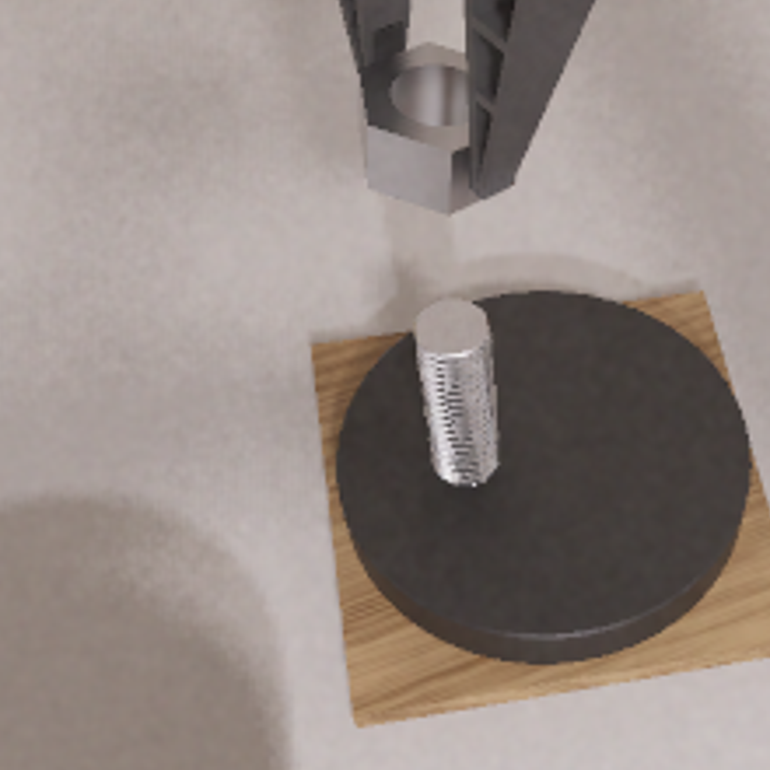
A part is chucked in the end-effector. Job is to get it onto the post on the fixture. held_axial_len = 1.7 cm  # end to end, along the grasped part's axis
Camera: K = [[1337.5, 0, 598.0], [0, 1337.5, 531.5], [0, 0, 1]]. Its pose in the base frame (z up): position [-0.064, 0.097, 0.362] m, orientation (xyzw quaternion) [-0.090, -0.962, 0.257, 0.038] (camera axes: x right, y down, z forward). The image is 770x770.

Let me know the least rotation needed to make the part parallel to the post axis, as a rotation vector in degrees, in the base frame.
[-4, 7, 0]
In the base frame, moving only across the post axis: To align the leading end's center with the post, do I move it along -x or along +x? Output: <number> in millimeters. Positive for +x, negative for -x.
1
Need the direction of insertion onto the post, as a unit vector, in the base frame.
[0.00, 0.00, -1.00]
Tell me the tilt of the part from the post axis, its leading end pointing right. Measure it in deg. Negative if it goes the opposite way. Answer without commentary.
-7
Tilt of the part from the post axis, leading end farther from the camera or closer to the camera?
closer
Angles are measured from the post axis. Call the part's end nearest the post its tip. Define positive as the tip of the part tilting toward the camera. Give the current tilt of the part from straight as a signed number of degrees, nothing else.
5
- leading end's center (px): (437,159)
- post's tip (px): (451,326)
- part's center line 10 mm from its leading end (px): (438,122)
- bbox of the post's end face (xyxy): [416, 299, 487, 354]
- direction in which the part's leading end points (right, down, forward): [-0.13, 0.58, 0.81]
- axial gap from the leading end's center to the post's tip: 57 mm
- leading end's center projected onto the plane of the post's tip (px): (454,322)
